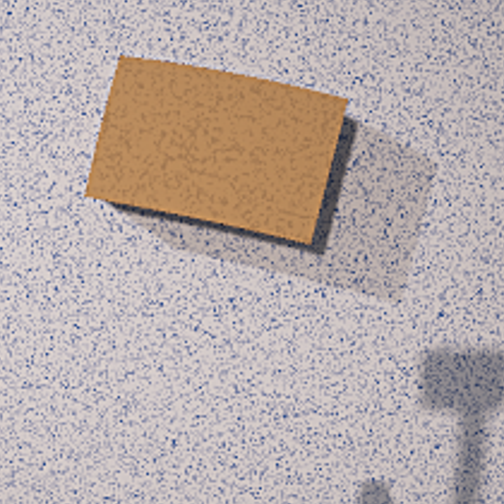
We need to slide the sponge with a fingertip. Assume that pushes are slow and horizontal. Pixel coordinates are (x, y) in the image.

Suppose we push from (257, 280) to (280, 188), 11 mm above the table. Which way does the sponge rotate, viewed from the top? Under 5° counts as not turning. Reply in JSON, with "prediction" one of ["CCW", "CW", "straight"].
{"prediction": "CCW"}
